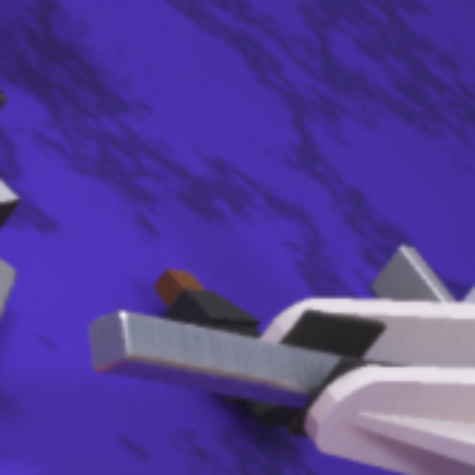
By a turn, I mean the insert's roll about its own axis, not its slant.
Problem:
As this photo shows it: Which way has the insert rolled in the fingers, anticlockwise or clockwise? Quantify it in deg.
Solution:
clockwise, 31 degrees
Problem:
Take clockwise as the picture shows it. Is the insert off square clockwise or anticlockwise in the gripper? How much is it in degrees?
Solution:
clockwise, 31 degrees
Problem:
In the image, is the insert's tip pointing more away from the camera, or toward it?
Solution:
toward
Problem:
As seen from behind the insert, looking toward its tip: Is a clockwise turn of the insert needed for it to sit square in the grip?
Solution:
yes
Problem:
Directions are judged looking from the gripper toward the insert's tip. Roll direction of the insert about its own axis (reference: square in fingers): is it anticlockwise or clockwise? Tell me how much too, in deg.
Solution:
anticlockwise, 31 degrees
